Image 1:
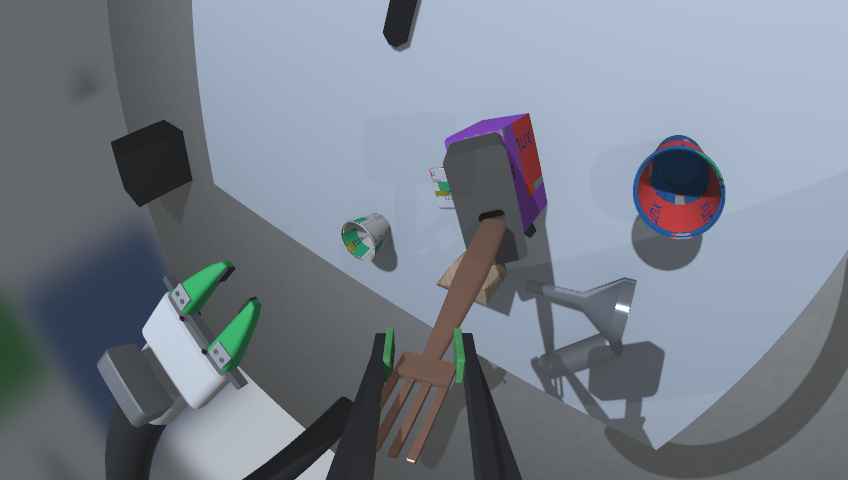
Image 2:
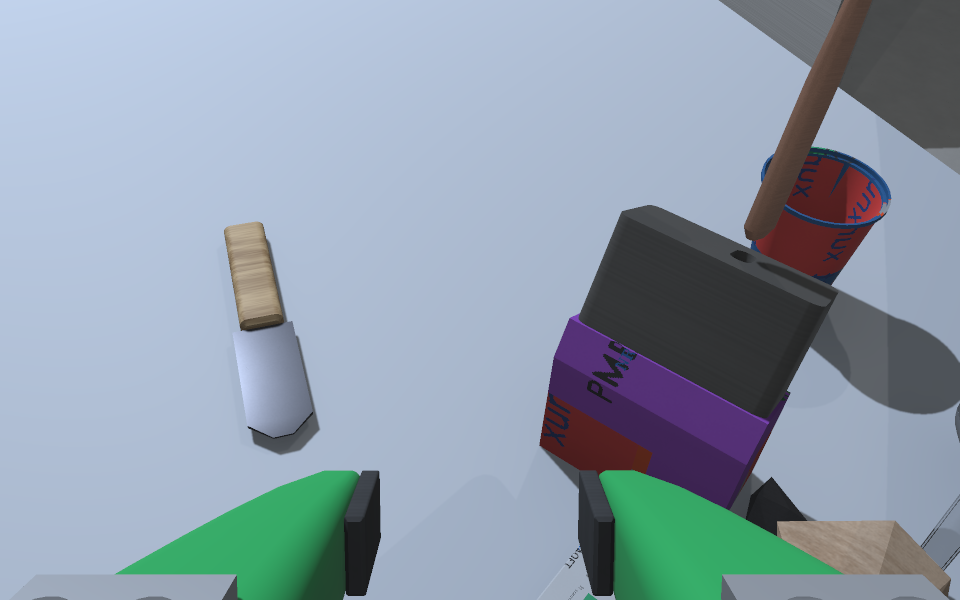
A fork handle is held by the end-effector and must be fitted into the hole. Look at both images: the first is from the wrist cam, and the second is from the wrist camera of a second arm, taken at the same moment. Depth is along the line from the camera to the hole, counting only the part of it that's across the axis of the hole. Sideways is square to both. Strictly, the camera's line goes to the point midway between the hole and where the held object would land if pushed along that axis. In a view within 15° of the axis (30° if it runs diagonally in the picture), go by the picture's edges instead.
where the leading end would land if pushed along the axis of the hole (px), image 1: (495, 216)
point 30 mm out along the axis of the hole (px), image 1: (493, 239)
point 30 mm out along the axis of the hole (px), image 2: (783, 171)
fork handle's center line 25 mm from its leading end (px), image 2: (784, 168)
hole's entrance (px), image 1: (491, 217)
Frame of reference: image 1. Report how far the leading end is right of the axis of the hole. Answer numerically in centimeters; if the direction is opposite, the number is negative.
0.18
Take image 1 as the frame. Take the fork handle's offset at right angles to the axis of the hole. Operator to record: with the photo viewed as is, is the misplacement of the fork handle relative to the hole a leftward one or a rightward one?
Rightward
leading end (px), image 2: (755, 236)
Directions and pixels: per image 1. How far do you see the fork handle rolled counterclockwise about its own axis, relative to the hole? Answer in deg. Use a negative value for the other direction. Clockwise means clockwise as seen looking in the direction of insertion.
-17
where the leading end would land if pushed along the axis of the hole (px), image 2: (745, 256)
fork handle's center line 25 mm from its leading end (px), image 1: (485, 243)
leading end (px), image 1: (495, 221)
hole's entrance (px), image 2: (743, 256)
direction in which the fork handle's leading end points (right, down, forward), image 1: [0.35, -0.46, 0.82]
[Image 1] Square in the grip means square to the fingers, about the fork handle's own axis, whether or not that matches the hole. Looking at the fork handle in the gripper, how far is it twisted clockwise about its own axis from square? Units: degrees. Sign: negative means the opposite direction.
-1
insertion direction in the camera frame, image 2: [-0.31, 0.88, 0.36]
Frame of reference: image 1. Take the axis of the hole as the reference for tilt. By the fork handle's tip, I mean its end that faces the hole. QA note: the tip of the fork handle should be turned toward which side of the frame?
Left
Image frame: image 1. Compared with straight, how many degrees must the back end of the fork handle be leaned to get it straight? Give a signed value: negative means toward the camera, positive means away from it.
-2°
